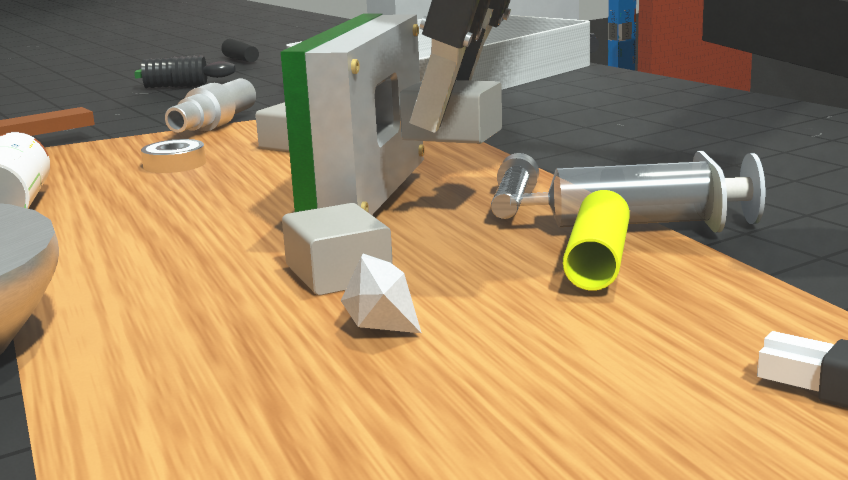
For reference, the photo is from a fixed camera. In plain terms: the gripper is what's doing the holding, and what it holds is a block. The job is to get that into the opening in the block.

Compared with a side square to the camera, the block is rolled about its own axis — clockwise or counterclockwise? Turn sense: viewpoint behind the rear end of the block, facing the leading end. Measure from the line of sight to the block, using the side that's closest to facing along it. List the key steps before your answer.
Across its leading end, its midline runs from (412,85) to (414,132)
Square to the camera, that would run from (414,85) to (412,132)
So it's rolled about 12° counterclockwise
Final answer: Counterclockwise

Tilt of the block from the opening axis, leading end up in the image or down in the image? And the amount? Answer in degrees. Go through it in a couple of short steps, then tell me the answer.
Leading end at (413,109)
20 mm back along its center line: (465,111)
If it were straight, that would be at (467,109)
The difference has a component of 1.5 px down in the image
At about 2.79 px/mm, that's 1.5 / 2.79 = 0.5 mm
Its rear end leans asin(0.5 / 20) = 1° that way, so its leading end points up in the image
Final answer: 1 deg up

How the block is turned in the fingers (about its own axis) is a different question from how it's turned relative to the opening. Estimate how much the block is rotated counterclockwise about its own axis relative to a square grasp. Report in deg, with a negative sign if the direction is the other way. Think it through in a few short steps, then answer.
Across its leading end, its midline runs from (412,85) to (414,132)
Square in the fingers, that would run from (412,85) to (414,132)
So it's rolled about 0°
Final answer: 0

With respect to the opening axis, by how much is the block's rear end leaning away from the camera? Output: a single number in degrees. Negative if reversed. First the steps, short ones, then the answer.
If it were straight, the block would be seen about 75° from end-on
It's seen about 68° from end-on
Its rear end leans 75 - 68 = 7° towards the camera, so its leading end points away from the camera
Final answer: -7

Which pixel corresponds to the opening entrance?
(387,109)

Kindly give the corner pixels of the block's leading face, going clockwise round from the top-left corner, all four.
(399,91), (425,79), (426,125), (401,139)

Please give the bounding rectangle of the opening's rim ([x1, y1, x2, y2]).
[375, 76, 398, 143]

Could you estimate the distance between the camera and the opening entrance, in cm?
40.3 cm

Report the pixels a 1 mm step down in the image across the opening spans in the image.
2.7

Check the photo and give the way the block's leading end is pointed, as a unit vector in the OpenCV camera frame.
[-0.93, -0.08, 0.36]

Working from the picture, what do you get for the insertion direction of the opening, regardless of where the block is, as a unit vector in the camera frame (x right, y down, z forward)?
[-0.97, -0.04, 0.25]

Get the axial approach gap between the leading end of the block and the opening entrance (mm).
9.8

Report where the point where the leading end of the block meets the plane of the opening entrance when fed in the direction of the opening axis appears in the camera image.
(387,108)
